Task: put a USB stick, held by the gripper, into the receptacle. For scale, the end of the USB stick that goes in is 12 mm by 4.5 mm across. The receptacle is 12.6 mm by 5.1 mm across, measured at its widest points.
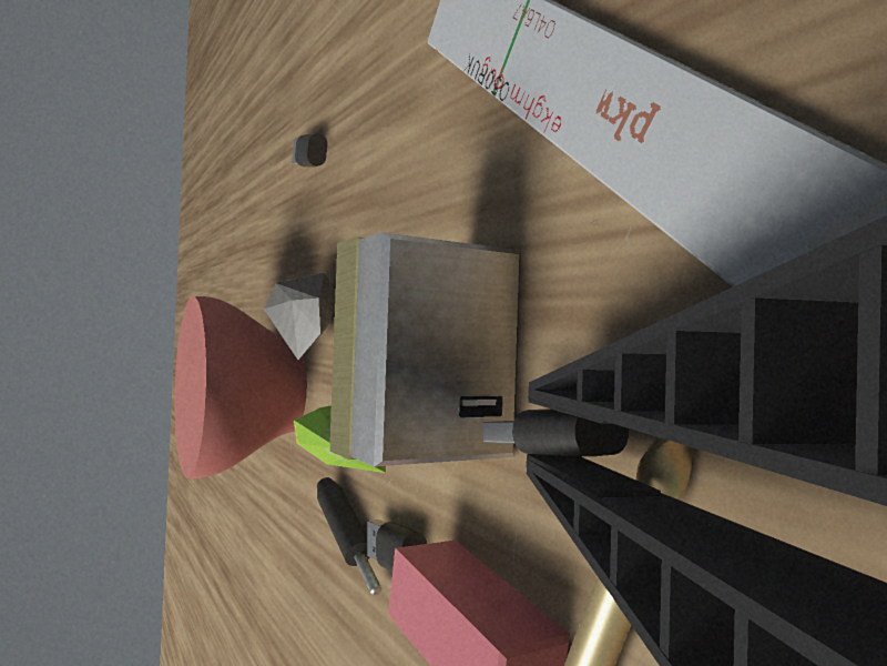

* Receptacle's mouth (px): (481, 406)
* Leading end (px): (503, 430)
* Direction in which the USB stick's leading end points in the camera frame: [-0.53, 0.12, 0.84]
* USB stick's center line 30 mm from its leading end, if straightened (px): (596, 451)
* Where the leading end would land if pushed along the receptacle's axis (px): (480, 425)

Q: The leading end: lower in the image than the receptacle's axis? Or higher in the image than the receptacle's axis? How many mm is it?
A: Lower, 4.5 mm

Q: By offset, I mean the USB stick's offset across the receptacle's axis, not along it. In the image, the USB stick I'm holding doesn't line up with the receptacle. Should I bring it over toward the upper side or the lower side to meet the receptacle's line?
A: upper

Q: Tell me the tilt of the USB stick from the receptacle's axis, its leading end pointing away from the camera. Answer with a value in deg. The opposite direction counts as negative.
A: 0

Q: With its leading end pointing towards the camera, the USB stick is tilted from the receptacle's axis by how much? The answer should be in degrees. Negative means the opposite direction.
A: 0

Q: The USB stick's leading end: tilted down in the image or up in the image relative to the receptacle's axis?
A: Down

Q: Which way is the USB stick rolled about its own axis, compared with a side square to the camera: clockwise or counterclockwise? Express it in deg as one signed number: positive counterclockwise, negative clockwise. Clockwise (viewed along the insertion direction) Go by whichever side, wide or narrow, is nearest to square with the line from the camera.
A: 3
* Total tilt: 7°
